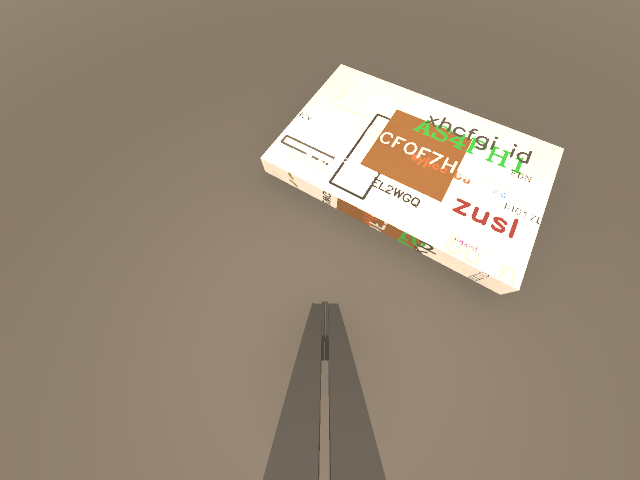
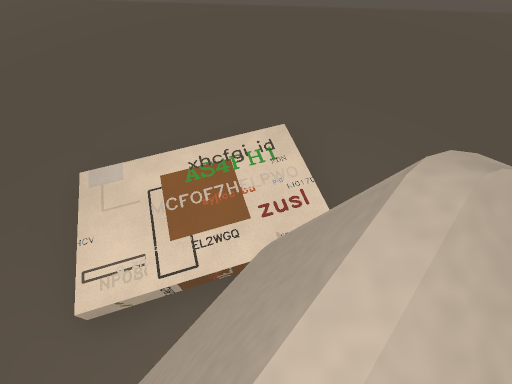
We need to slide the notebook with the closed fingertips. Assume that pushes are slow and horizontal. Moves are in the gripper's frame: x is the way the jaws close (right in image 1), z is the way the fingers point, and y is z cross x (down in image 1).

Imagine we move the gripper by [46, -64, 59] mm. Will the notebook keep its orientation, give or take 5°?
Yes
